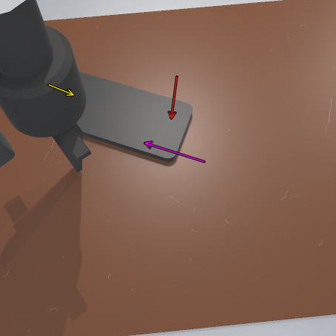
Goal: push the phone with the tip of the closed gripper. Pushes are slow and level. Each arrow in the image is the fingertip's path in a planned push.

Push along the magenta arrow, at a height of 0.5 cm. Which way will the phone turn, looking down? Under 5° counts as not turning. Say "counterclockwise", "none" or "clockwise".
clockwise
